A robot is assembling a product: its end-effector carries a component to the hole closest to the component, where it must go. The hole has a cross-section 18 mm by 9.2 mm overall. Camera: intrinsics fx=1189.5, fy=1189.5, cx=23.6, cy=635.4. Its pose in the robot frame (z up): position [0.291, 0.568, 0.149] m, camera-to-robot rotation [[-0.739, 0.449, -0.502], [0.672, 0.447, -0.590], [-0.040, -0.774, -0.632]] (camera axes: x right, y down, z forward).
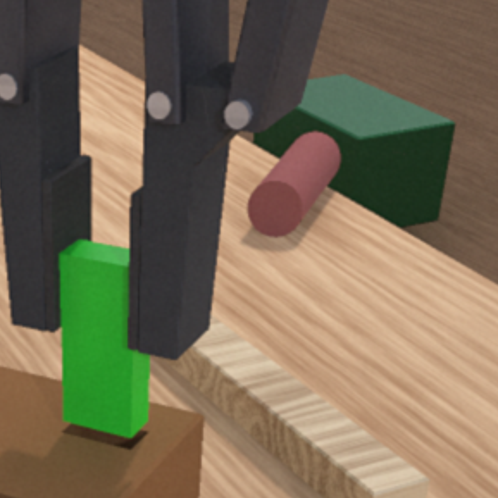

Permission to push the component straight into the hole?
Yes. It's lined up and straight, so guide it straight in.
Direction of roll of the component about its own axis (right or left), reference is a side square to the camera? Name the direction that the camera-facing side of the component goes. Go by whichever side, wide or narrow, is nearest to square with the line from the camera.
left
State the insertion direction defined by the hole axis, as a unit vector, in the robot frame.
[0.00, 0.00, -1.00]
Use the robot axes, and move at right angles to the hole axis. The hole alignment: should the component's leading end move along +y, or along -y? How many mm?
-y, 0.1 mm
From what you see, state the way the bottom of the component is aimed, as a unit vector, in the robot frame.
[0.00, 0.00, -1.00]
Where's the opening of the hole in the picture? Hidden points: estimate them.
(105, 432)
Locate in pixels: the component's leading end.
(105, 421)
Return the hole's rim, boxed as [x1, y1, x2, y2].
[61, 414, 149, 450]
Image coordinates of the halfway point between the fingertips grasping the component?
(109, 326)
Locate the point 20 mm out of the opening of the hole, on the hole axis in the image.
(105, 351)
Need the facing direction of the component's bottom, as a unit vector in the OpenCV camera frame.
[0.04, 0.77, 0.63]
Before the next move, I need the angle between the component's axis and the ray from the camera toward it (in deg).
61°
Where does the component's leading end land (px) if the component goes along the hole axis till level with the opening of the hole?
(105, 432)
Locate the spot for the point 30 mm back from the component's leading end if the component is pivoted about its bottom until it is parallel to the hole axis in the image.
(106, 296)
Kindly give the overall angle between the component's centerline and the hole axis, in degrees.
0°
